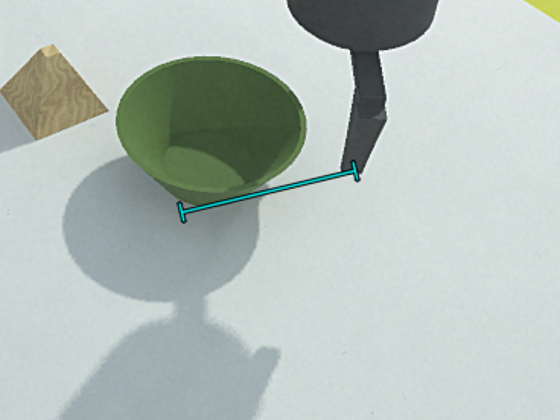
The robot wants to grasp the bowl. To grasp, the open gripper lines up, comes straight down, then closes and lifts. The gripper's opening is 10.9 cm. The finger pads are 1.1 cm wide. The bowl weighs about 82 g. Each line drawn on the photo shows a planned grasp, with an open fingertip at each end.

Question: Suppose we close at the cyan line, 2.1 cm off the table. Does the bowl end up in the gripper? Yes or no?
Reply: No
